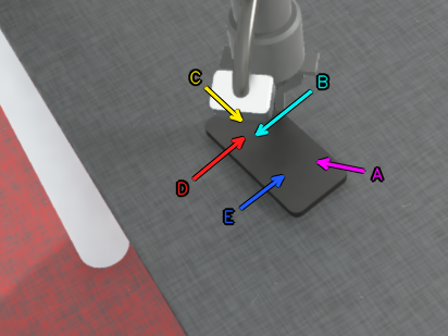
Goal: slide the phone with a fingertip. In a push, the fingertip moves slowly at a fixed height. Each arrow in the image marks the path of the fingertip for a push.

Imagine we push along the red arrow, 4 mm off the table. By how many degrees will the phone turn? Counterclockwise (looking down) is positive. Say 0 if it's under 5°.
-19
